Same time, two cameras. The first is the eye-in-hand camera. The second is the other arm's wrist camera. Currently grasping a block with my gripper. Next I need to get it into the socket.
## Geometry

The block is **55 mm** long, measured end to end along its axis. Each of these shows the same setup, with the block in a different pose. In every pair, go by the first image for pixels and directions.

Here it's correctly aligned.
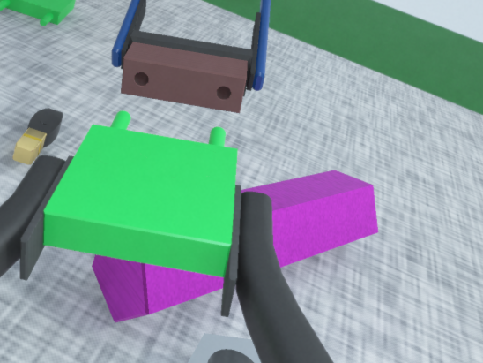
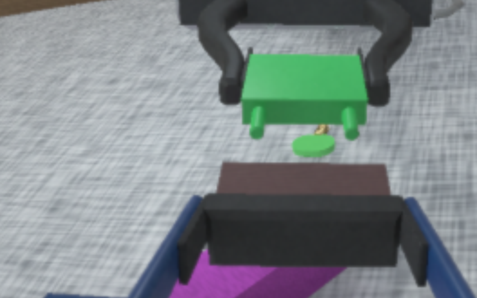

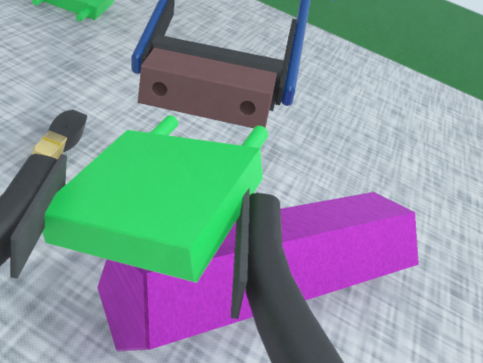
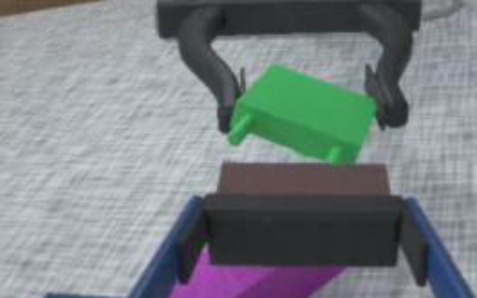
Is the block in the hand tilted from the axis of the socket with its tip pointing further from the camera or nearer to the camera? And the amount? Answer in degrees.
7° nearer
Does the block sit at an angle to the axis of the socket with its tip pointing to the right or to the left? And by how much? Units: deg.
13° right
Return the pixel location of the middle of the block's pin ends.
[215, 126]
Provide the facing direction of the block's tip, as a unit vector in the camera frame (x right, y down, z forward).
[0.44, -0.41, 0.80]
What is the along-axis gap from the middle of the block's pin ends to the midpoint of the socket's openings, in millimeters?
15
